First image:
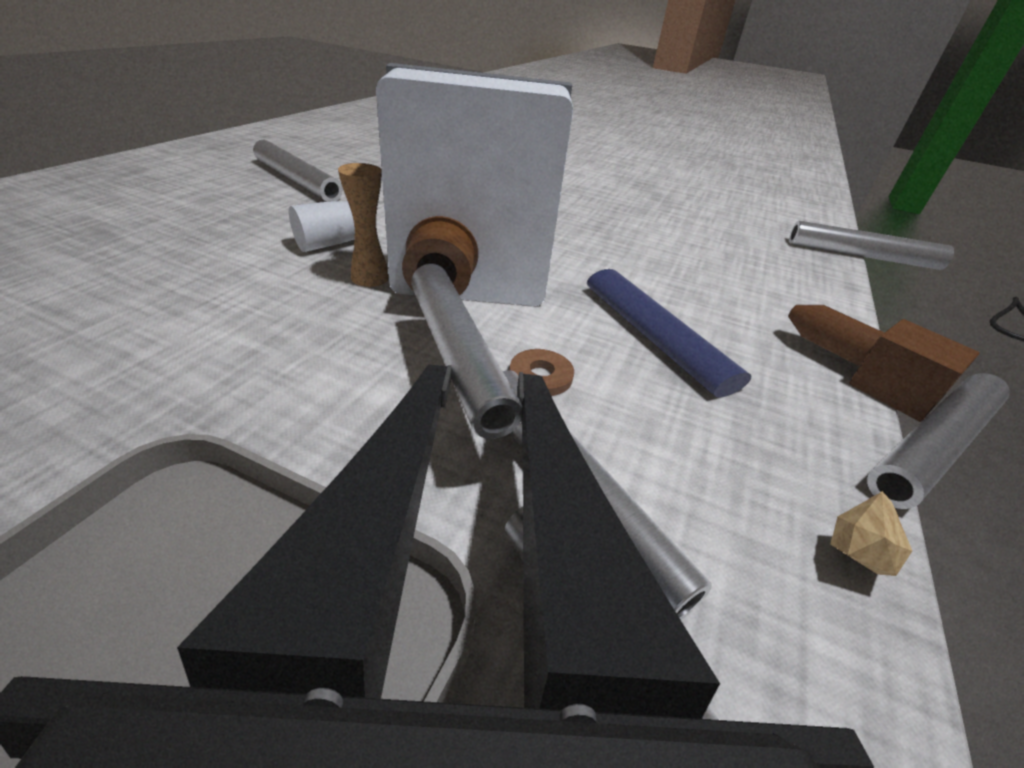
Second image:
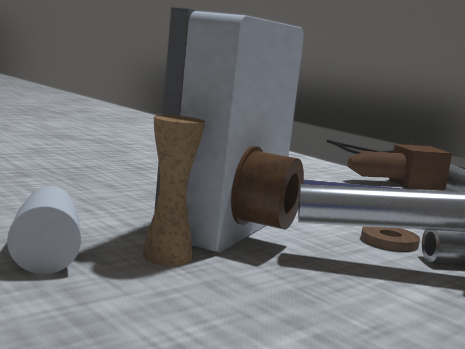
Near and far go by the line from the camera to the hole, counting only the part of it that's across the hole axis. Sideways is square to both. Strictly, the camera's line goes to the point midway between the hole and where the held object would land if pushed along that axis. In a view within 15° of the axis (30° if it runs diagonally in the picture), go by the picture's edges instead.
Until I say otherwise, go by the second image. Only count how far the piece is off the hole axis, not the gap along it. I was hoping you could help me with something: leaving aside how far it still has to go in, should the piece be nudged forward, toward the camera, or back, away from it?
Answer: back

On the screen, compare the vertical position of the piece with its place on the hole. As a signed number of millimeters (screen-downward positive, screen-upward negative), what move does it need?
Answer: -3.4 mm

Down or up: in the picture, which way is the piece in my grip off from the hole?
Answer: down

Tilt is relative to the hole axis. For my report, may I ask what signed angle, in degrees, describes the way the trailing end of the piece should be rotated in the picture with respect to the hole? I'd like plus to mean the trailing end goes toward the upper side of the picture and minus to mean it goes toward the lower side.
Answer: -9°

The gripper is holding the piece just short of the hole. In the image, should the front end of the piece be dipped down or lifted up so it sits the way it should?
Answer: up

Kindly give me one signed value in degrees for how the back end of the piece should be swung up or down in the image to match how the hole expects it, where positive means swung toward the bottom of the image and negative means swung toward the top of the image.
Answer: +9°

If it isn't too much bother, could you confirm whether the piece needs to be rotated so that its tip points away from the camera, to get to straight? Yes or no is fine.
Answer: Yes

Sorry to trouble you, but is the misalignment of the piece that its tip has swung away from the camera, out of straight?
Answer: No
